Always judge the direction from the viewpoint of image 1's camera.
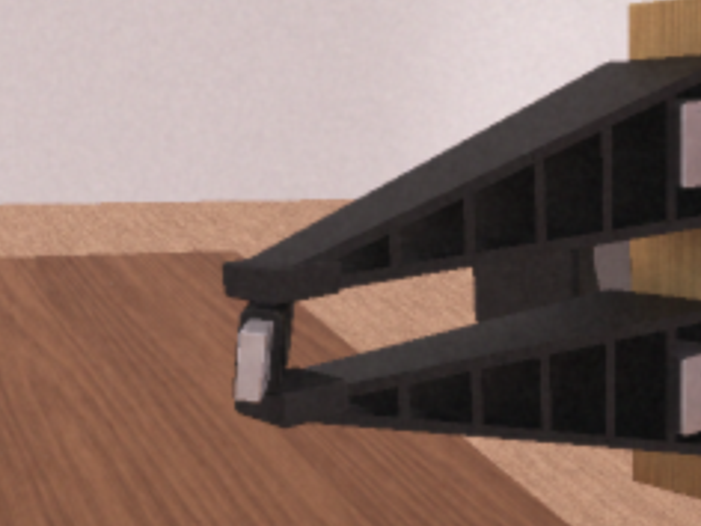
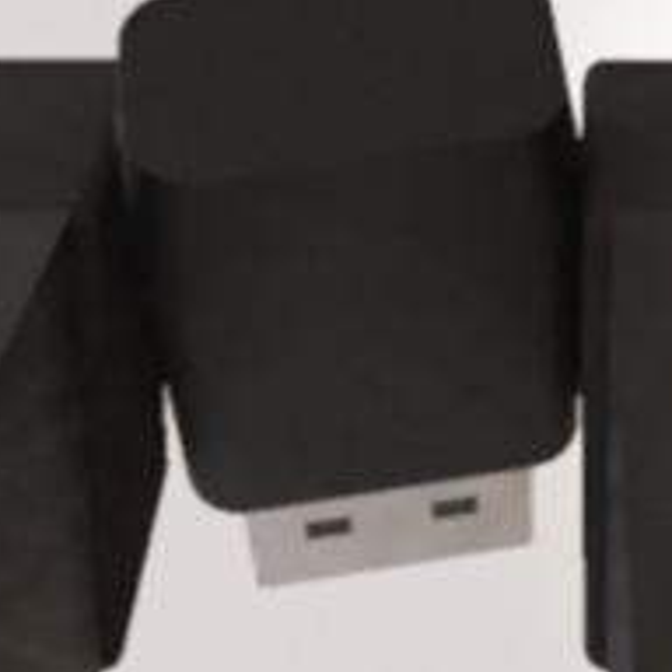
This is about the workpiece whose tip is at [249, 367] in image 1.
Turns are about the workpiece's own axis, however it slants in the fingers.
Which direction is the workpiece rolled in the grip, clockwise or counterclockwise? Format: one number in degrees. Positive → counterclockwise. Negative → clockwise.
-10
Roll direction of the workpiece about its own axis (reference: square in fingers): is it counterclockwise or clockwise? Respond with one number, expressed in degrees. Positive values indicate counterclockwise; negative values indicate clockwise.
-10
